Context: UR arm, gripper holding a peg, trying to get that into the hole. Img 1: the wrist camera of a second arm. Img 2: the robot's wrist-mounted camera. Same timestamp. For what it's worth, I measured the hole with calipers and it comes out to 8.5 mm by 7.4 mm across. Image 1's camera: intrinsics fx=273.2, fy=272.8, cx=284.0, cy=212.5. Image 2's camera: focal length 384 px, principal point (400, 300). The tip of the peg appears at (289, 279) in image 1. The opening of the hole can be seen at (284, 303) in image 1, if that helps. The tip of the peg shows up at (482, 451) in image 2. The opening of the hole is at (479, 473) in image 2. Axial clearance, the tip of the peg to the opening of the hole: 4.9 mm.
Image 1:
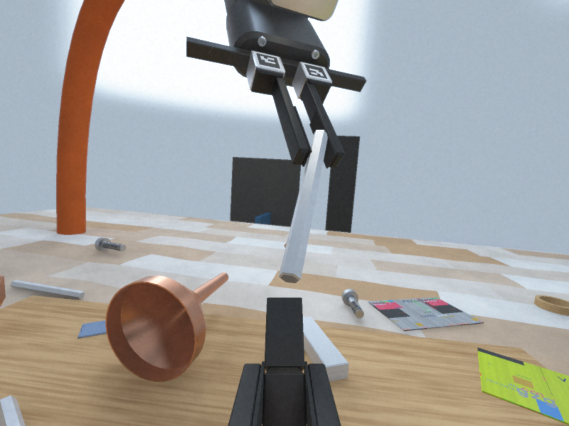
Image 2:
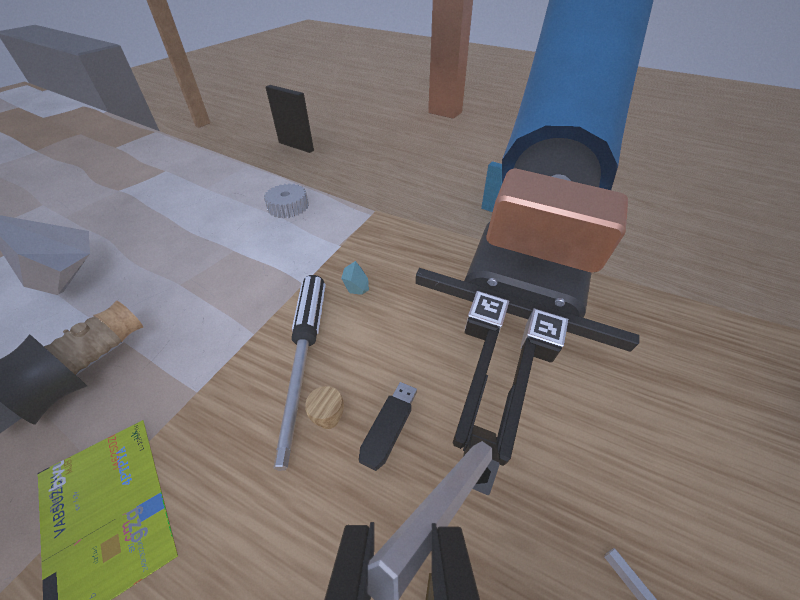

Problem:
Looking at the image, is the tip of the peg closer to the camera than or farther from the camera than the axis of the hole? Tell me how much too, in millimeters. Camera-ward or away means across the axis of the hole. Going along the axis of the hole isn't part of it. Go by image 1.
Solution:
Closer, 9.2 mm
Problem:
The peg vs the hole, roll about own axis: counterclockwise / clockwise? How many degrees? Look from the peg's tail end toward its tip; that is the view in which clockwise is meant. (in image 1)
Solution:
Counterclockwise, 20°
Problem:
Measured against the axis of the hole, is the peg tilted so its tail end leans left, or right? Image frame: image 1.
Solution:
Right
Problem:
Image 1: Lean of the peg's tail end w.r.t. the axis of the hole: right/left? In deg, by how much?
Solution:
Right, 12°
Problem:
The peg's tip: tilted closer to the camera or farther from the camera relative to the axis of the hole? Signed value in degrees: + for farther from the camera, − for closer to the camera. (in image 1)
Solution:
-3
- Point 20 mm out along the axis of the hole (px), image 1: (284, 250)
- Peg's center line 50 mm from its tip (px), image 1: (312, 172)
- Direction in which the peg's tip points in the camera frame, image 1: [-0.21, 0.77, -0.60]
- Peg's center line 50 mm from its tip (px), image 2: (433, 514)
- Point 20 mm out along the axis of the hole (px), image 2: (478, 498)
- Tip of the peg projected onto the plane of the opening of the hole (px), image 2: (483, 447)
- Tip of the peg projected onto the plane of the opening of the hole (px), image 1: (289, 294)
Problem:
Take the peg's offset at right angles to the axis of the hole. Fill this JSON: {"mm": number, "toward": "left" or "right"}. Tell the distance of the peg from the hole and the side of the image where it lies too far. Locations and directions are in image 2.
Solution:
{"mm": 1.1, "toward": "right"}
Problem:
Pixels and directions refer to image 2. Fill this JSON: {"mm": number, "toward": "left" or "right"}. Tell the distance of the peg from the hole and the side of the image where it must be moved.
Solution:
{"mm": 1.1, "toward": "left"}
